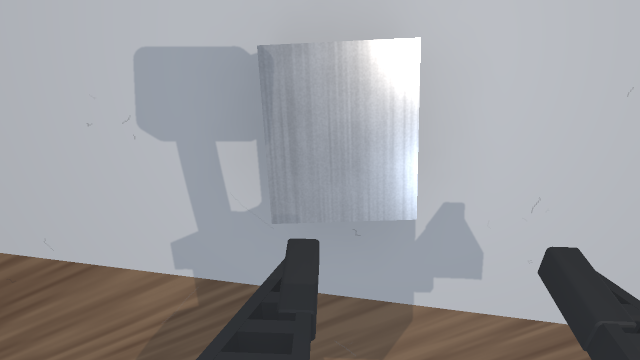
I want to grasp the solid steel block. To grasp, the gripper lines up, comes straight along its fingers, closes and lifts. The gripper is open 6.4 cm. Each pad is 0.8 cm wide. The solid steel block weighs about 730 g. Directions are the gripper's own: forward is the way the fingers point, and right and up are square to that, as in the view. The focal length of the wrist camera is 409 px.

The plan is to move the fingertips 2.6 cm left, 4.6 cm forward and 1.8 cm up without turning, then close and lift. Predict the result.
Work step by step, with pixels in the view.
Open fingertips: (254, 129) and (430, 134)
Their height above the table: 1.7 cm
Way in: clear.
The fingers overlap it by 1.5 cm from their tips.
Width at the pads: 5.1 cm
Once gripped, the pads press on it head-on.
Weight: about 730 g
Center of mass: (340, 129)
The pads can hold that.
Answer: It's held firmly, and lifts cleanly.
